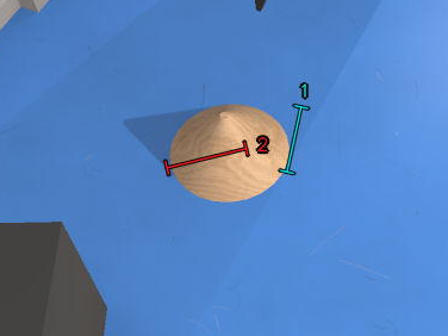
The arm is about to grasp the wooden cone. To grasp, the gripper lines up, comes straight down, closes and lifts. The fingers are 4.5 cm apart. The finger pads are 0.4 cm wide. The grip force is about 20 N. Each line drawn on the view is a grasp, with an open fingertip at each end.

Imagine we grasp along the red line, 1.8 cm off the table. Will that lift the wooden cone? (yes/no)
no
